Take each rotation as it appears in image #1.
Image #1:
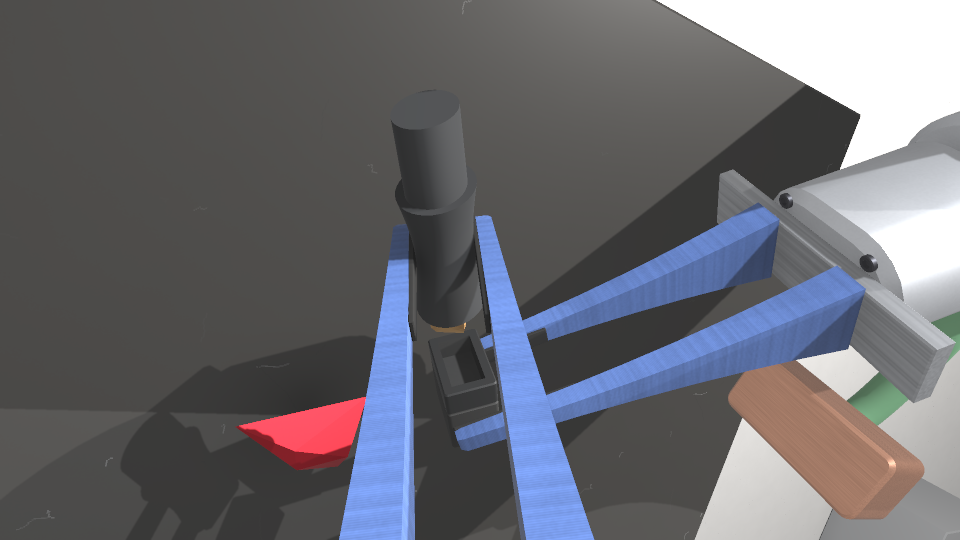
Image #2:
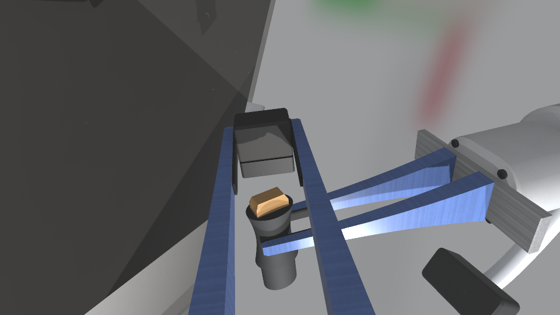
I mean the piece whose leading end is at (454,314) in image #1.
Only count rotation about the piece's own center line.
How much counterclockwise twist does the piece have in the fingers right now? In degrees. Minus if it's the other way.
-13

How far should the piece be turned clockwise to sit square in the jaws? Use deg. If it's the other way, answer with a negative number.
-13
